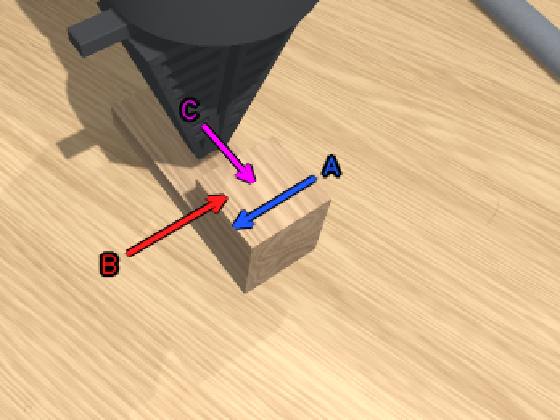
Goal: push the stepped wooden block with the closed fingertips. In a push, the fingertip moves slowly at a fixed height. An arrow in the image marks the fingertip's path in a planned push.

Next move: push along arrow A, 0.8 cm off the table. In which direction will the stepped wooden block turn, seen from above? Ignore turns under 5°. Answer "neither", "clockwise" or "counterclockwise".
clockwise
